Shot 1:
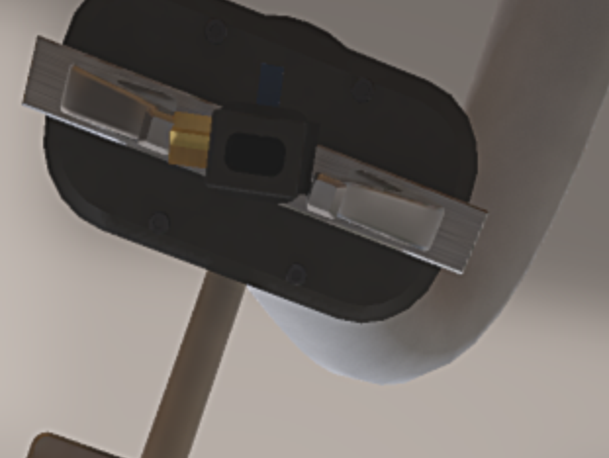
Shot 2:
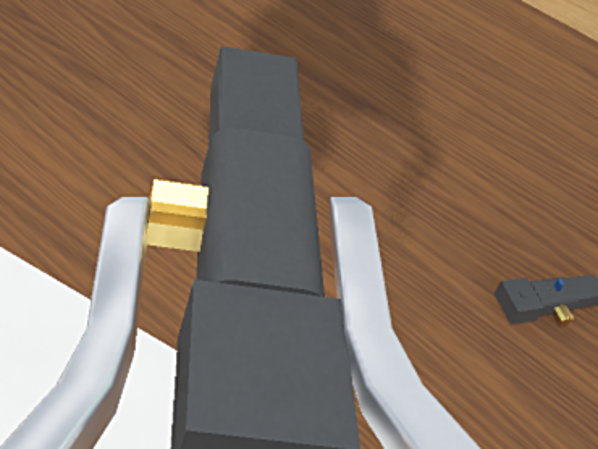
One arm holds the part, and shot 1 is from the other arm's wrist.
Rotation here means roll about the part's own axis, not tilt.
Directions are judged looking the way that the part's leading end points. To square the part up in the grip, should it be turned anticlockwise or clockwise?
anticlockwise
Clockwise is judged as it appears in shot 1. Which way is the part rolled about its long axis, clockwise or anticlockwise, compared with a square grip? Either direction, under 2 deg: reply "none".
anticlockwise
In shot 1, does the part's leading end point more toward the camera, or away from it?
toward
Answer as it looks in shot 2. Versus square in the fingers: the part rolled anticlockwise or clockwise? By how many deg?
clockwise, 12 deg
